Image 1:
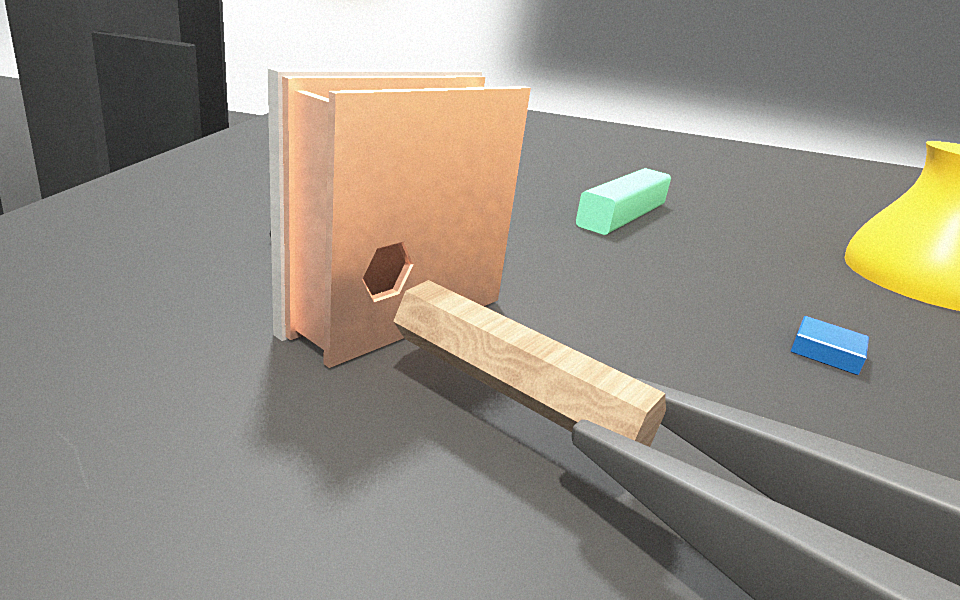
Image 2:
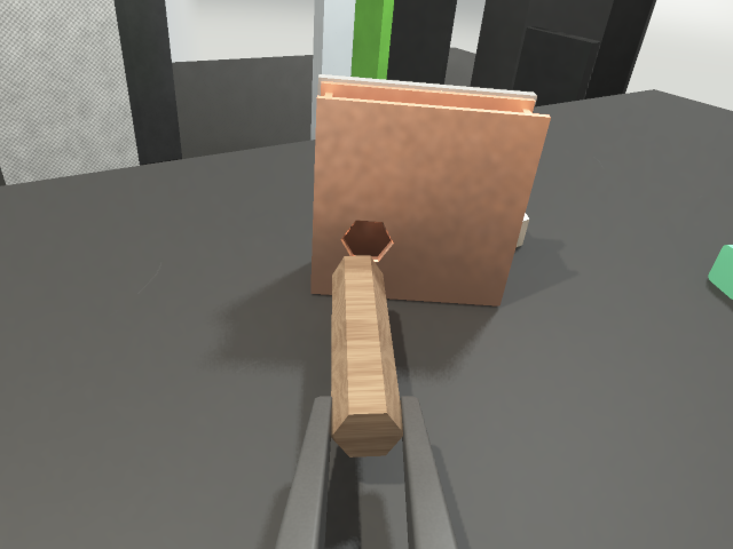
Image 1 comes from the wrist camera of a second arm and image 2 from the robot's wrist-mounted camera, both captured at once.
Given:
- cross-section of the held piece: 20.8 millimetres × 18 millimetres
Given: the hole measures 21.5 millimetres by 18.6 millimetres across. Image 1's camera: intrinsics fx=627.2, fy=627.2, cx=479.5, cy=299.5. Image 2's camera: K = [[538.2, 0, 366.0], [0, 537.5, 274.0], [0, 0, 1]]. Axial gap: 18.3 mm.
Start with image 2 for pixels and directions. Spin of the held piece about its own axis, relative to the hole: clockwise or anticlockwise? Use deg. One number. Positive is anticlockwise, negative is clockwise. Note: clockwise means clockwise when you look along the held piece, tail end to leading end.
+5
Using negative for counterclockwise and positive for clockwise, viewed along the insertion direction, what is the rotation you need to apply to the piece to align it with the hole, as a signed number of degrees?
+5°
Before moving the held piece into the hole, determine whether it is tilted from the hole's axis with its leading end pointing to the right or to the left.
Left
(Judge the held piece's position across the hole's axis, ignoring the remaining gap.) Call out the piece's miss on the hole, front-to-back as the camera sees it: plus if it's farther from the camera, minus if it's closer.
+5 mm
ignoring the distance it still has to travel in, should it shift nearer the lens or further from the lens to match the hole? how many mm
nearer the lens, 5 mm
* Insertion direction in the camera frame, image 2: [0.00, -0.54, 0.84]
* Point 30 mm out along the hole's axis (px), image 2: (367, 279)
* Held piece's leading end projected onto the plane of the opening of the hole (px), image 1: (379, 288)
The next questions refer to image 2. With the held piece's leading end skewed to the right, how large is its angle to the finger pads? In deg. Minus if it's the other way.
-3
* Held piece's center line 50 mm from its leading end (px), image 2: (362, 357)
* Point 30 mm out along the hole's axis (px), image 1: (451, 305)
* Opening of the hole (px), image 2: (367, 241)
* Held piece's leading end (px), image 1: (416, 309)
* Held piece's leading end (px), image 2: (357, 274)
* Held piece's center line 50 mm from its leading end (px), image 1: (543, 375)
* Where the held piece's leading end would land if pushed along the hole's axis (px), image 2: (358, 251)
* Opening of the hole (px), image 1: (388, 271)
